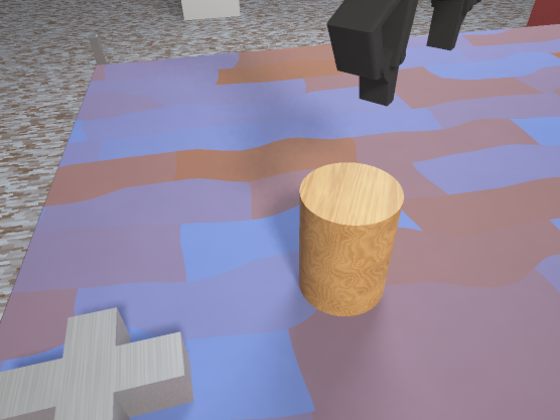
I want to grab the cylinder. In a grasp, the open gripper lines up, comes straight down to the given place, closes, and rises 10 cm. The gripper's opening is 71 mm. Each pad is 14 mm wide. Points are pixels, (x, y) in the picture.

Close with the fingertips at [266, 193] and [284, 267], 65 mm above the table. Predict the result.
The fingers miss it, and close on air.
